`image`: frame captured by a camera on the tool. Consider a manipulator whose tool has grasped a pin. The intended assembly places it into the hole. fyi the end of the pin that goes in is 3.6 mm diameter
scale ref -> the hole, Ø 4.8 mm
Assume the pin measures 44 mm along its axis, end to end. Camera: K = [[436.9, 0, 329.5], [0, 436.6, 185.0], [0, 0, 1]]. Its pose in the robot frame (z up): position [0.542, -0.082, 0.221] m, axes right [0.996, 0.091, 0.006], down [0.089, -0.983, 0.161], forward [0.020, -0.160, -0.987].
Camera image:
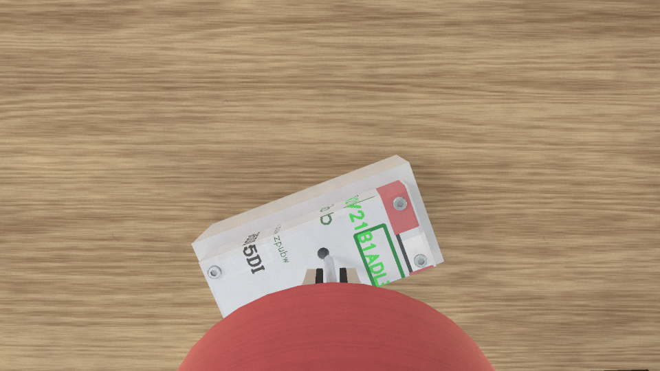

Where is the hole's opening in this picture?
(323, 253)

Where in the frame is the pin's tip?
(327, 255)

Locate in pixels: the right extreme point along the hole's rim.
(329, 253)

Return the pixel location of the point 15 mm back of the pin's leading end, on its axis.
(329, 269)

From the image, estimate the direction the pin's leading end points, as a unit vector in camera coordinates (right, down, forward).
[-0.06, -0.18, 0.98]

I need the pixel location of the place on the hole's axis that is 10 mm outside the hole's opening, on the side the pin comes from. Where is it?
(323, 261)

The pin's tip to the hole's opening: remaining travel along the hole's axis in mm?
1.8 mm

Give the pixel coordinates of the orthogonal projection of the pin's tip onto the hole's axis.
(323, 255)

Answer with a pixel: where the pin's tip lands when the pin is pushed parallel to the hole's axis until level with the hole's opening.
(327, 254)

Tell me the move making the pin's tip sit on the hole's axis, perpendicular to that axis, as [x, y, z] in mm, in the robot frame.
[-1.8, 0.0, 0.0]

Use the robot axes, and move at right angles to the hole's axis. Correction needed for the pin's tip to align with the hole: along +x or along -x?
-x

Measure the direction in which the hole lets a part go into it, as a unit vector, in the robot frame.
[0.00, 0.00, -1.00]

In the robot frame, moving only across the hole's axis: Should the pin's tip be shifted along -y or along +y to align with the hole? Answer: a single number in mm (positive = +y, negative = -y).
0.0

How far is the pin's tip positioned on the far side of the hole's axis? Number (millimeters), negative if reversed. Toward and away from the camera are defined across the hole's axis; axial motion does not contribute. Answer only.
0.1

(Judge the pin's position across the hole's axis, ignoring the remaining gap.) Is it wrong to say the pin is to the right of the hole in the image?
No

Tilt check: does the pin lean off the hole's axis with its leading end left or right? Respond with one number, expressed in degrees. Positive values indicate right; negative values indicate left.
-3

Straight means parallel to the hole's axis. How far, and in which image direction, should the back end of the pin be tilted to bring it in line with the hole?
3° to the left

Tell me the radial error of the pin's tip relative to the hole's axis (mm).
1.8
